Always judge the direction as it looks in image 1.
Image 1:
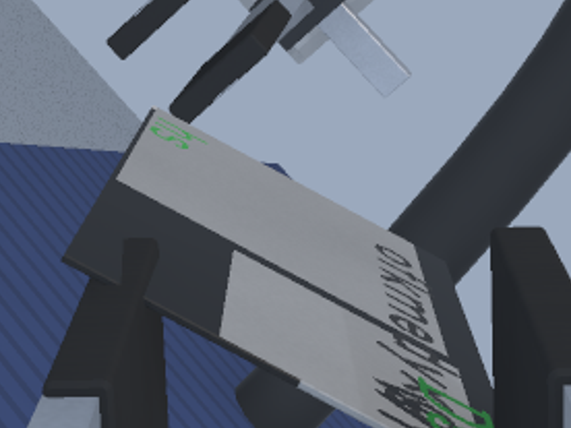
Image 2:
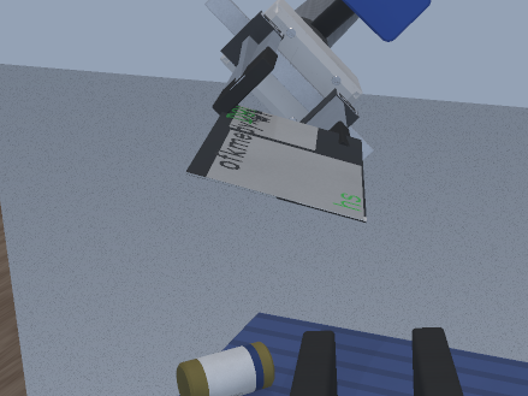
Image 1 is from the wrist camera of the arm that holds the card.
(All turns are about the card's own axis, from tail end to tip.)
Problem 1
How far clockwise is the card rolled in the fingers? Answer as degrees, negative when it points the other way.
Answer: +30.6
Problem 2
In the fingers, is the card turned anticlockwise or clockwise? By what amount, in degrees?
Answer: 30.6 deg clockwise
